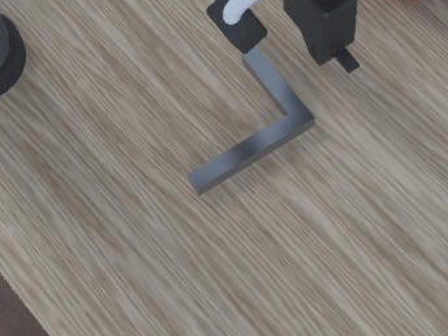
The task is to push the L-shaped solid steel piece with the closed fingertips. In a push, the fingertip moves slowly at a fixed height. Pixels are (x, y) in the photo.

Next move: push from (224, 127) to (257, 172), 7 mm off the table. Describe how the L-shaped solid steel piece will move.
It slides, and turns counterclockwise by about 25° (seen from above).
